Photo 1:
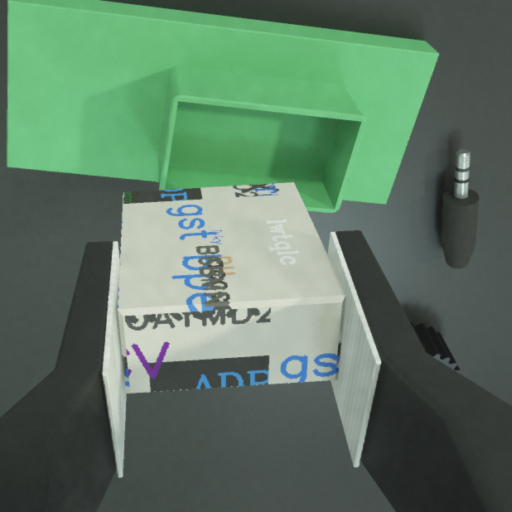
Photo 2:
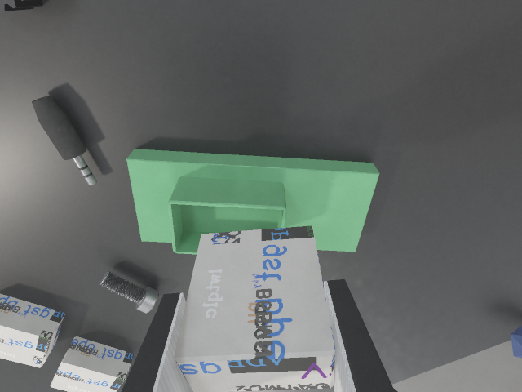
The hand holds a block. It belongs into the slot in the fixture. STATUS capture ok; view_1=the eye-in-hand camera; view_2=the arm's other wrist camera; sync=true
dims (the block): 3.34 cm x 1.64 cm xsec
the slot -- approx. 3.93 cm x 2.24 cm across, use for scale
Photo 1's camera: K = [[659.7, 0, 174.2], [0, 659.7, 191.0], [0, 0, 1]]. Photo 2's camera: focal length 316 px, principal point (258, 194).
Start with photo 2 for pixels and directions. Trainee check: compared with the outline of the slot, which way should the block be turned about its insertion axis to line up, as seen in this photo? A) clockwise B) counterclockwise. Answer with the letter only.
A
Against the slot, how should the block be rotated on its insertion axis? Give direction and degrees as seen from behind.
Clockwise 10°
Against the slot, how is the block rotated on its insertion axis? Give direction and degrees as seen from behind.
Anticlockwise 10°
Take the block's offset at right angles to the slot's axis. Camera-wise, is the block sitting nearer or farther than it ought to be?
nearer
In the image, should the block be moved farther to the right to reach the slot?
No
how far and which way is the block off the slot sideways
11.2 mm right
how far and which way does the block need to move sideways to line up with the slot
11.2 mm left
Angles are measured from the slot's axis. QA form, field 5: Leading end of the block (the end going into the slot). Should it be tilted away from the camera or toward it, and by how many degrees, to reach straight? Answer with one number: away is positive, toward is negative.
4°
